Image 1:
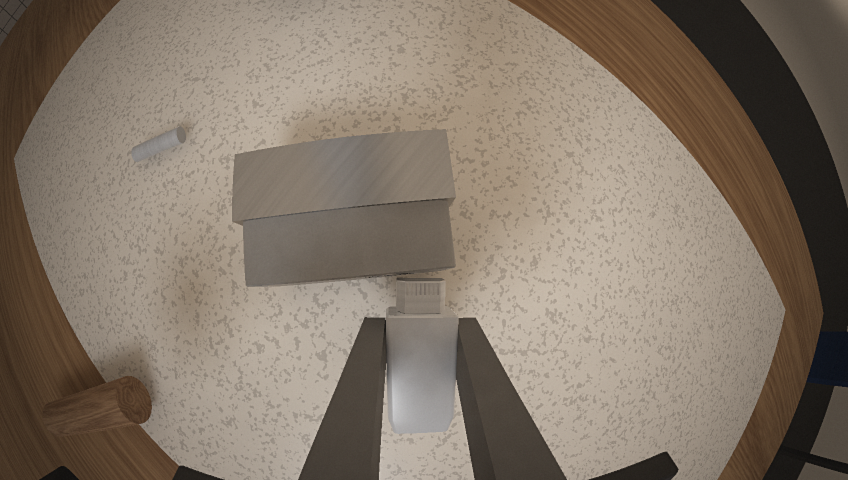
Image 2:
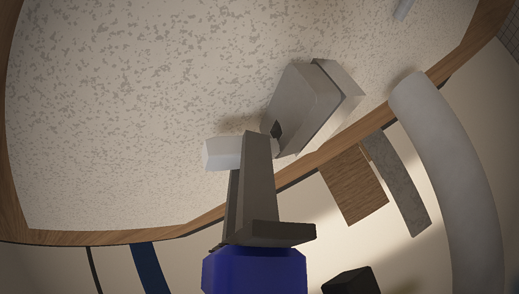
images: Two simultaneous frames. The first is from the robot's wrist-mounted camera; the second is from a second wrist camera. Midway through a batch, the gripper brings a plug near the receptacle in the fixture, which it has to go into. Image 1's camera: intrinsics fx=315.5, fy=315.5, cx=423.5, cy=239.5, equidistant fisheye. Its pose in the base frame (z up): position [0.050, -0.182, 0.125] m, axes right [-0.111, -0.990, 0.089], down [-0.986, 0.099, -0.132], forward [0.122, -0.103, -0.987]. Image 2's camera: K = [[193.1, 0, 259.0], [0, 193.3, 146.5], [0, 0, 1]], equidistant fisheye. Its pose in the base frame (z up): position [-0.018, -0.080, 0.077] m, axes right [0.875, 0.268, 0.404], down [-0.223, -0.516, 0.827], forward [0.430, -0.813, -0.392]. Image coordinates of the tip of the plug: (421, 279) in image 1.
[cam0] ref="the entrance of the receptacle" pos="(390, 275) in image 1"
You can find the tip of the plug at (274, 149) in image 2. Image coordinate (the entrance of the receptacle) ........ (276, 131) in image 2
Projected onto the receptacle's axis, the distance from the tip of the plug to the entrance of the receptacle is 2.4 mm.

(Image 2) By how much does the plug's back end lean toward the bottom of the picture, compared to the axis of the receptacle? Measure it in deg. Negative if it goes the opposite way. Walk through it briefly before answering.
Leading end at (274, 149)
50 mm back along its center line: (204, 155)
If it were straight, that would be at (206, 168)
The difference has a component of 12.9 px toward the top of the picture
At about 1.63 px/mm, that's 12.9 / 1.63 = 7.9 mm
Its back end leans asin(7.9 / 50) = 9° that way, so its leading end points toward the bottom of the picture
Answer: -9
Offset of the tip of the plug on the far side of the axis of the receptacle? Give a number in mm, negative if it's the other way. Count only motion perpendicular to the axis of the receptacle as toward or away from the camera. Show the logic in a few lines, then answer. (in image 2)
Image 2: leading end at (274, 149), receptacle at (276, 131)
Image 1: leading end at (421, 279), receptacle at (390, 275)
Let g be the gap along the axis, d the offset away from image 2's camera, and s the offset downward in image 2
s ≈ 12.0 mm
In image 2 it looks 4.1 mm out along the axis: 0.85 g + 0.52 d - 0.03 s = 4.1
In image 1 it looks 9.2 mm across the axis (right is positive): 0.9 d + 0.43 s = 9.2
Solving: g = 2.5 mm, d = 4.5 mm
Answer: 4.5
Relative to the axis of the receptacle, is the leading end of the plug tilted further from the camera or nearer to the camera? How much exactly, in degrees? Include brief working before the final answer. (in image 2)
If it were straight, the plug would be seen about 60° from end-on
It's seen about 58° from end-on
Its back end leans 60 - 58 = 2° nearer to the camera, so its leading end points further from the camera
Answer: Further, 2 degrees
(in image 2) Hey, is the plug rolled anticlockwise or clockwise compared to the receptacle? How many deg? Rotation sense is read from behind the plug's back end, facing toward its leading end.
Clockwise, 1 degree
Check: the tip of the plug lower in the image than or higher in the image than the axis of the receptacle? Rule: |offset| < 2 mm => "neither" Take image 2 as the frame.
Lower
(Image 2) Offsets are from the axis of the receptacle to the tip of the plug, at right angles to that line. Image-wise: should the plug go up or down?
Up
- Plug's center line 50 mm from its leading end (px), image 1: (419, 422)
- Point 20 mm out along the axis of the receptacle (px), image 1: (396, 334)
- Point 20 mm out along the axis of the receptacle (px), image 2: (250, 137)
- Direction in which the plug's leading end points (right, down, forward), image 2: [0.88, -0.06, 0.47]
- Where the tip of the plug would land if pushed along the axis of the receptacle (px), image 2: (277, 149)
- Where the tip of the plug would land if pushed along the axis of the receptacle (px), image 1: (420, 271)
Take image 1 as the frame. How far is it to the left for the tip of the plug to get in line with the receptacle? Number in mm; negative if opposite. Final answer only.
9.6
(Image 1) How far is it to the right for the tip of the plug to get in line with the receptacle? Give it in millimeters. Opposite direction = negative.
-9.6
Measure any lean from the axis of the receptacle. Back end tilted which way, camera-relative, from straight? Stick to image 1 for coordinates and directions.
Away from the camera.
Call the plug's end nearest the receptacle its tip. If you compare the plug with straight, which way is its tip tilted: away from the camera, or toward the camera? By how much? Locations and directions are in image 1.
Toward the camera, 7 degrees
